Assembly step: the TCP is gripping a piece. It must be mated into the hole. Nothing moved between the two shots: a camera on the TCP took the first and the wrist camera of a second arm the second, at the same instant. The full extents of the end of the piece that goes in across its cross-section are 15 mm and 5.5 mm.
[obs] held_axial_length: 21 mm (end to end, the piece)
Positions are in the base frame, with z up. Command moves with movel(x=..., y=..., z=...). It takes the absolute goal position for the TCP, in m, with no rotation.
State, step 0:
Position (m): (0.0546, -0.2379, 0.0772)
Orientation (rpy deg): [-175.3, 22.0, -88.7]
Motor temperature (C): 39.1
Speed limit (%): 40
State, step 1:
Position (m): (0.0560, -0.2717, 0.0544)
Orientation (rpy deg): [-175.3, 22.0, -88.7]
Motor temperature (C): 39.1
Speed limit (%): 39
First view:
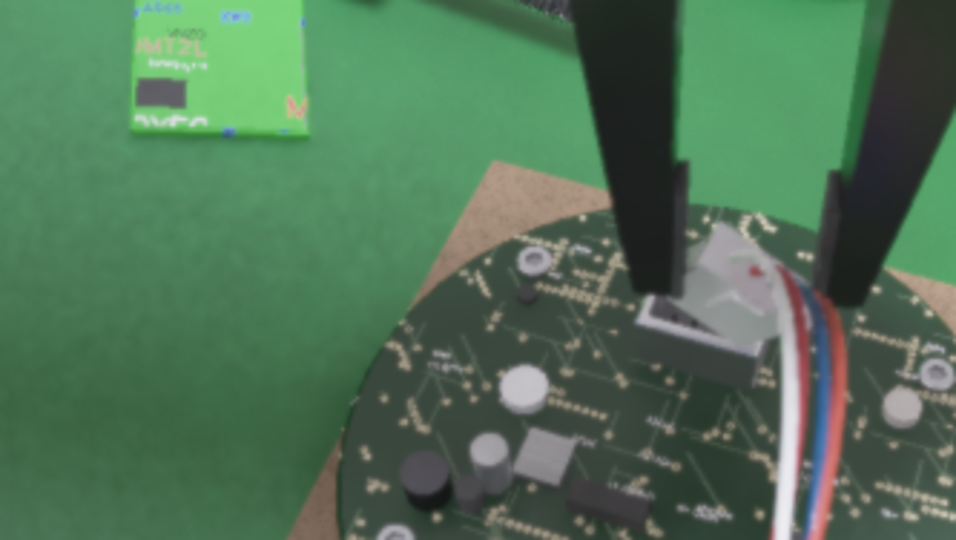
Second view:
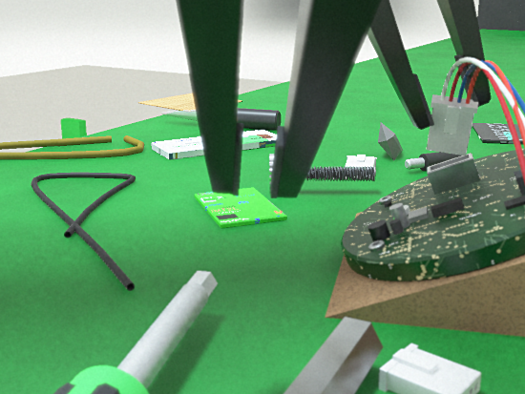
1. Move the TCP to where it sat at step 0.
movel(x=0.0546, y=-0.2379, z=0.0772)

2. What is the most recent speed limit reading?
39%
